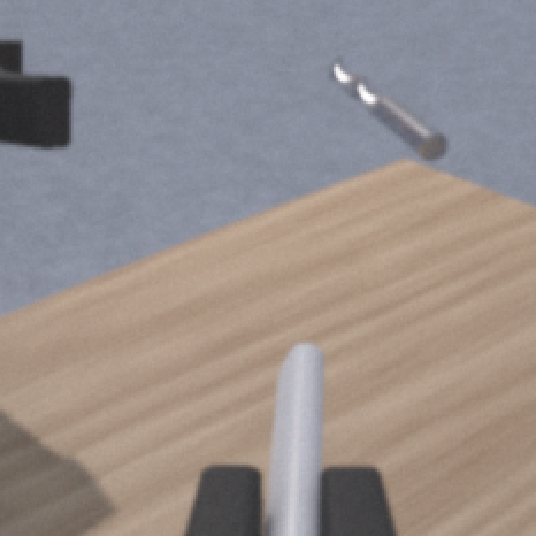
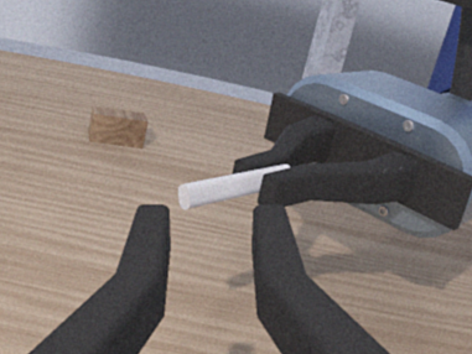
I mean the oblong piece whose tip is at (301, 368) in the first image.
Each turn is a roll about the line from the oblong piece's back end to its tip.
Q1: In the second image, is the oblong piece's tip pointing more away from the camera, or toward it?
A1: Toward
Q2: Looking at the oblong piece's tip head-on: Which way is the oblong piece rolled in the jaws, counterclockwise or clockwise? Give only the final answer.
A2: Counterclockwise
